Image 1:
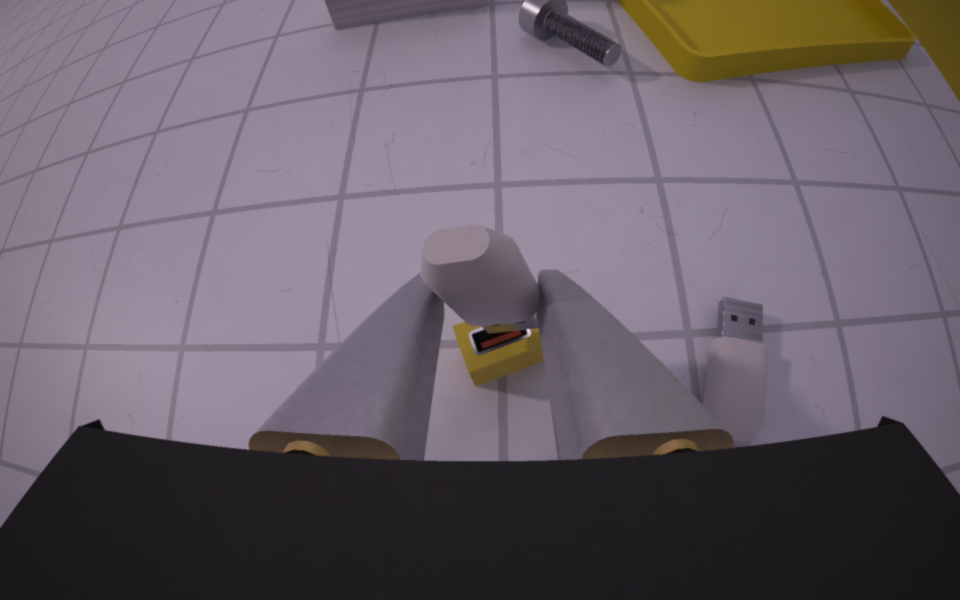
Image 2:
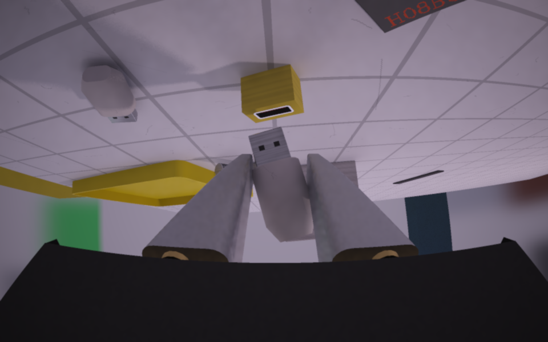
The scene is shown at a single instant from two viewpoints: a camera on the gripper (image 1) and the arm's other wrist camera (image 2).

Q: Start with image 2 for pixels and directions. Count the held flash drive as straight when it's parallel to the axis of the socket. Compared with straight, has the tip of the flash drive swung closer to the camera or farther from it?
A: farther
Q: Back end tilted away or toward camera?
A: toward
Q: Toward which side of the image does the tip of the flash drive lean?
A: Left
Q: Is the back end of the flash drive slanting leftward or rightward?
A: It slants rightward.
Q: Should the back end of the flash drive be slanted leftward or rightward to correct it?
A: It should be slanted leftward.
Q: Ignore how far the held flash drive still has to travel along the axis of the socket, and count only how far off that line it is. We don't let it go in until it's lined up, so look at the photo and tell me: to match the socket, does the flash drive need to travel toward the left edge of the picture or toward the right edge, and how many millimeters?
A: Toward the right edge, 3.6 mm
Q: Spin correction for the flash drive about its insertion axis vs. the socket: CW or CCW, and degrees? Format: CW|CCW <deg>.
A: CCW 20
